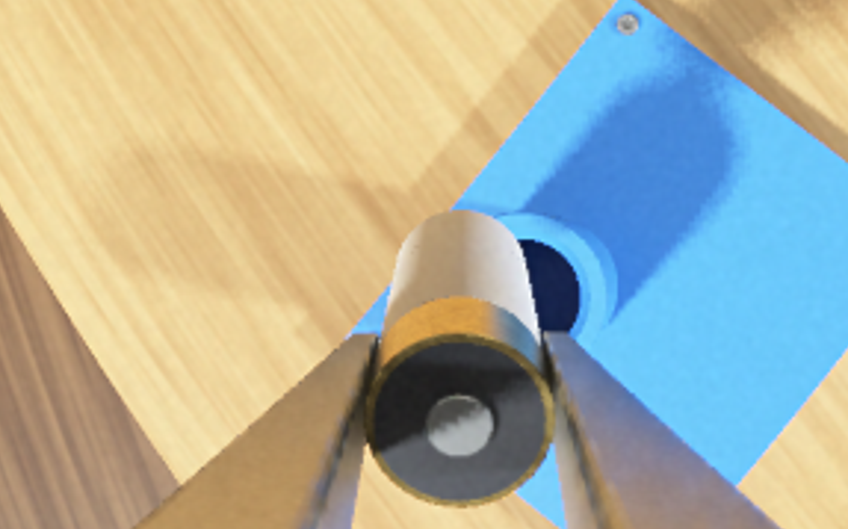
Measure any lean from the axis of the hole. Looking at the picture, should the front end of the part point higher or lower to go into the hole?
lower
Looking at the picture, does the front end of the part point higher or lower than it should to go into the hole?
higher
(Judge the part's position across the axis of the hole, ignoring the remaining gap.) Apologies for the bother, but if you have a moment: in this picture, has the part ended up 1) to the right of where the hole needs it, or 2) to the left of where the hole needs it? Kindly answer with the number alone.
2
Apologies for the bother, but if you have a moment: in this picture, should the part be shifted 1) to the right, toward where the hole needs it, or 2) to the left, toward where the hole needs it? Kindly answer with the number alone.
1
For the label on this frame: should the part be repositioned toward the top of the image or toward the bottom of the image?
Bottom
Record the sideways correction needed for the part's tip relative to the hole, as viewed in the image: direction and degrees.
Right, 8°
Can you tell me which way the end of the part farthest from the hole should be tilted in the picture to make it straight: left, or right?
Left
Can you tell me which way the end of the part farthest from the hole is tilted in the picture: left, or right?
Right
